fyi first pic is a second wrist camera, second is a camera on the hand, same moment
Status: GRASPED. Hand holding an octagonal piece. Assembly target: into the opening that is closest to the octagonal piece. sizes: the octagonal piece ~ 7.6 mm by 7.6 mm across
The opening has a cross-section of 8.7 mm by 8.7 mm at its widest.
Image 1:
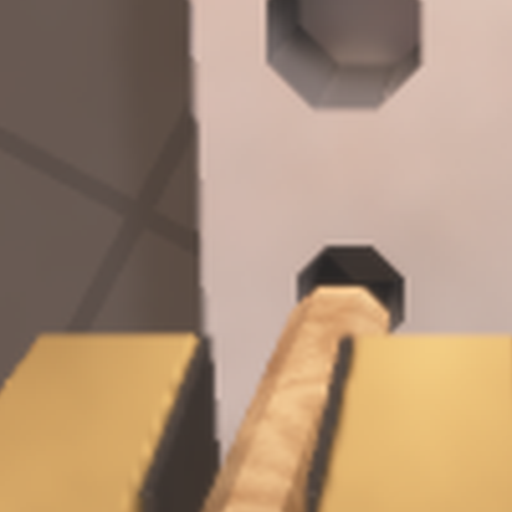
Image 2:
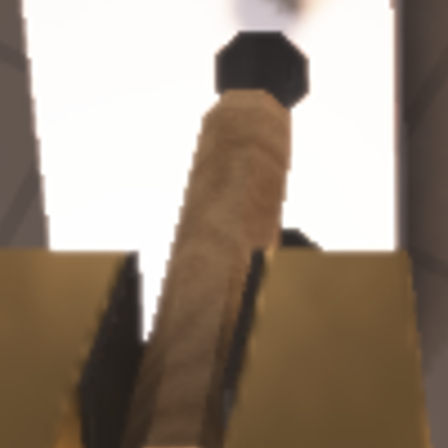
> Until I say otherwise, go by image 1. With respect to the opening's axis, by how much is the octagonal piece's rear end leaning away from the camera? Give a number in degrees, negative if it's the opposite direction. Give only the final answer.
0
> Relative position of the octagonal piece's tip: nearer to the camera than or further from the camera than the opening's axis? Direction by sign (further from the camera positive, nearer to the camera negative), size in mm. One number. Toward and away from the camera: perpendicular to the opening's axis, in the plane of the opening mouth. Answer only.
0
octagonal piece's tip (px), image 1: (340, 333)
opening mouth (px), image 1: (350, 298)
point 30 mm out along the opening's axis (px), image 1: (310, 413)
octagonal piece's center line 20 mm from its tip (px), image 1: (312, 414)
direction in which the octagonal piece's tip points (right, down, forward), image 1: [0.00, -0.26, 0.97]
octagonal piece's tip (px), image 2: (248, 130)
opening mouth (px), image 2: (261, 74)
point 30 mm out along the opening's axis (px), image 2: (228, 239)
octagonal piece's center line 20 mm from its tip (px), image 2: (225, 248)
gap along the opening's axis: 11 mm
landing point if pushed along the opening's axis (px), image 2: (259, 76)
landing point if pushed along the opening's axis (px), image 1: (353, 296)
